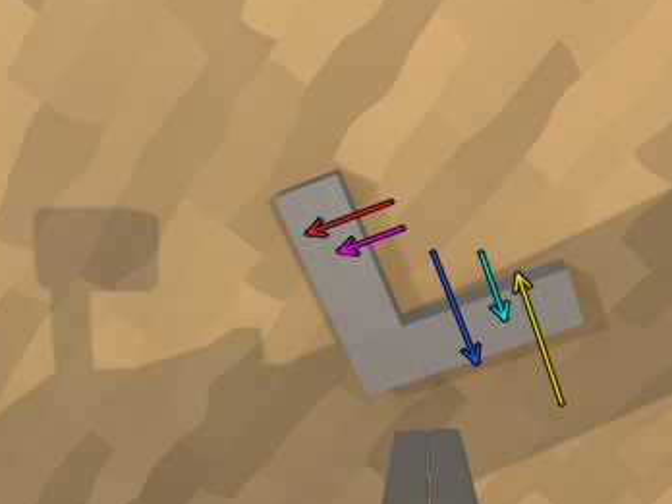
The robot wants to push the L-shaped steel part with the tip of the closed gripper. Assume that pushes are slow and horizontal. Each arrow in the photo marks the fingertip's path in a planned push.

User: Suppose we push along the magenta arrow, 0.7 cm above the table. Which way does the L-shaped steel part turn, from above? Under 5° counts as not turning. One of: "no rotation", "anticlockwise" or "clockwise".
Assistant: anticlockwise
